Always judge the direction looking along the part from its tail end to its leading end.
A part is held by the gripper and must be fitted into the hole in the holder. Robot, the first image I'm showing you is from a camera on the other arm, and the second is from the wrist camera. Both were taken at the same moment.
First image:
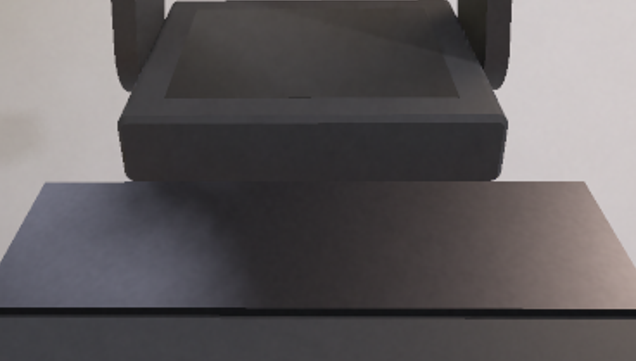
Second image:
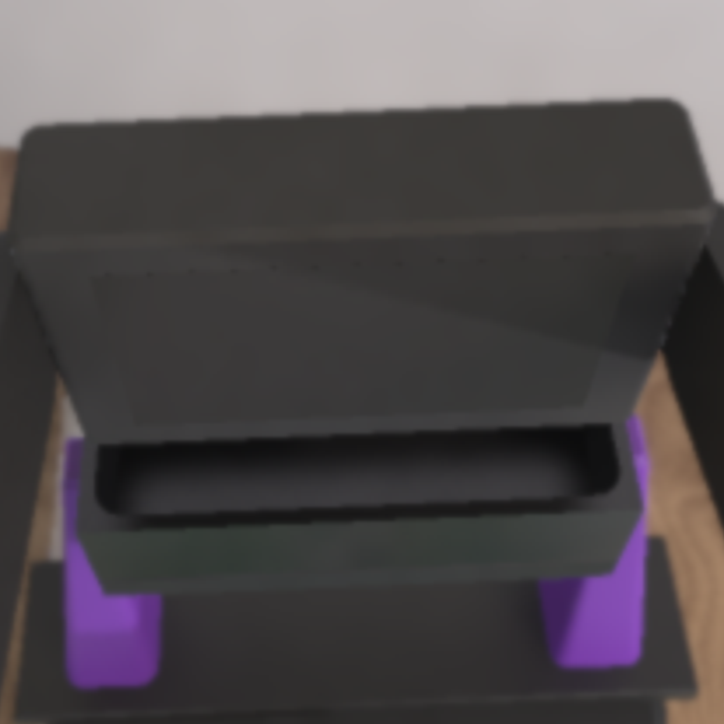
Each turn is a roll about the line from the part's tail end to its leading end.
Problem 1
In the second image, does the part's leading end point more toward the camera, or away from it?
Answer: Away
